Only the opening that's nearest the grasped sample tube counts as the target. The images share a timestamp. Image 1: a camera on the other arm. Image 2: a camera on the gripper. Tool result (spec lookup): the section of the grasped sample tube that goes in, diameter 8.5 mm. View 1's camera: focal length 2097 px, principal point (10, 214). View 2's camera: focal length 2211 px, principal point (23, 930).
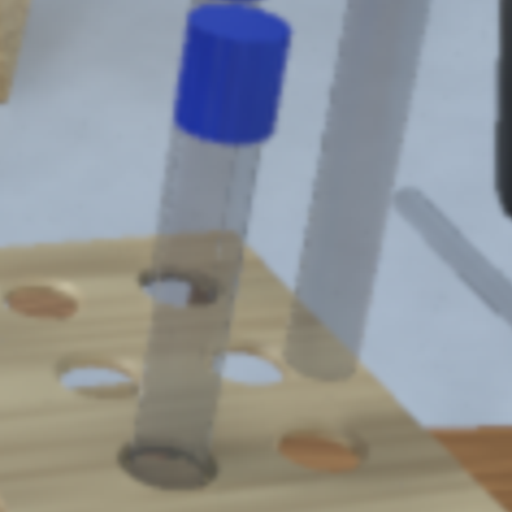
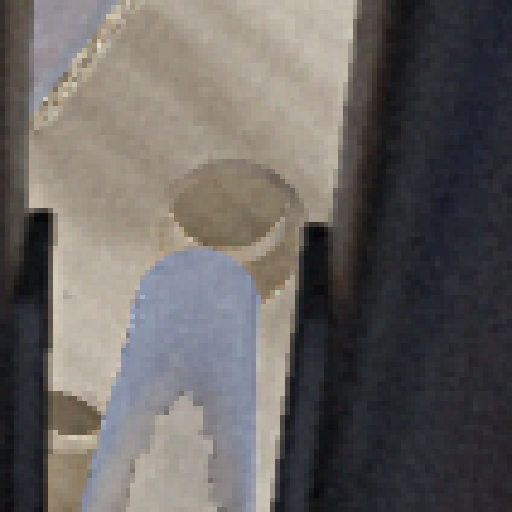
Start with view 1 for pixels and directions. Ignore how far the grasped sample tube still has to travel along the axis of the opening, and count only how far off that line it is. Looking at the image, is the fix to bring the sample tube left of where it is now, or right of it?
The fix is to bring it right.

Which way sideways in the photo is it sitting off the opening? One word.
left

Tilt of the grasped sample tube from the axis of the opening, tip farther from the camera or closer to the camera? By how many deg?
Closer, 1°

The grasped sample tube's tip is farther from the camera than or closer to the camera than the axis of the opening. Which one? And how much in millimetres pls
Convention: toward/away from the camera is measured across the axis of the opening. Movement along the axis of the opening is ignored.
Farther, 2.7 mm

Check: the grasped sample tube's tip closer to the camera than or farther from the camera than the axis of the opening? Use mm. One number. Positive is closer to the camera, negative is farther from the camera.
-2.7
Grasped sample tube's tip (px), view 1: (319, 364)
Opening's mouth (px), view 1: (320, 444)
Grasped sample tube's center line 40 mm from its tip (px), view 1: (382, 36)
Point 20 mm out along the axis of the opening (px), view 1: (351, 291)
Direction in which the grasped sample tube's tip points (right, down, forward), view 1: [-0.11, 0.90, 0.42]
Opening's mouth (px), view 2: (229, 246)
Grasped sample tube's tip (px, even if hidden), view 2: (196, 311)
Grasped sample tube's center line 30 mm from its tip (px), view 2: (180, 437)
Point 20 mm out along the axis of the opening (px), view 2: (229, 308)
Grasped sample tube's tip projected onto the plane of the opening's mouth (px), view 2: (198, 284)
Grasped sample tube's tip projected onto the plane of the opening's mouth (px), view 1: (306, 429)
